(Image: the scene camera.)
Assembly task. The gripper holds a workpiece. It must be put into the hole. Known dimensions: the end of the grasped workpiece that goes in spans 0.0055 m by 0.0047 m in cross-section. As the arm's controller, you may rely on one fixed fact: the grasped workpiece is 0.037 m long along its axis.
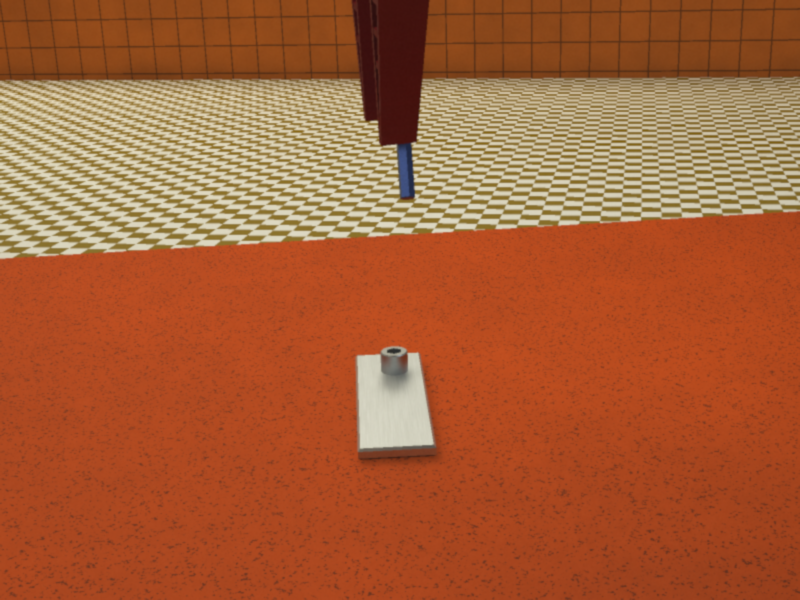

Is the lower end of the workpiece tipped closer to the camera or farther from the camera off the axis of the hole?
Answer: Closer
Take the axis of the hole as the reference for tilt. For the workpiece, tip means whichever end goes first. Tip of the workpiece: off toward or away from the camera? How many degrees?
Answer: Toward, 25°
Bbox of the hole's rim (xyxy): [386, 348, 401, 353]
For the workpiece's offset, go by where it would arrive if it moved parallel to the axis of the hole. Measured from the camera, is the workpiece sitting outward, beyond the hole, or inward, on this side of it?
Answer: Inward
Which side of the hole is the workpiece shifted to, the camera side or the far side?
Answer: The camera side, 8.6 mm.
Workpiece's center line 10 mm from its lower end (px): (405, 170)
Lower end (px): (407, 198)
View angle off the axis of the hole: 69°
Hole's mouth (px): (393, 350)
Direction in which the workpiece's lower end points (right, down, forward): [0.07, 0.99, -0.11]
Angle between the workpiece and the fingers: 37°
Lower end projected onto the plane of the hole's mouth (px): (412, 359)
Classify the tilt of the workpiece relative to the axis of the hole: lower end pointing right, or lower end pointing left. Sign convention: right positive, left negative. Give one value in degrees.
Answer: 2
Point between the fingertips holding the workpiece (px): (389, 130)
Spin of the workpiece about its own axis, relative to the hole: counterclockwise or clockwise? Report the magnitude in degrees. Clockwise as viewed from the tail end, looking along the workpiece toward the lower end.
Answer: Can't tell exactly from this view: probably between 14° clockwise and 16° counterclockwise. A closer look or another angle would help.
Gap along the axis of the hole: 59.1 mm
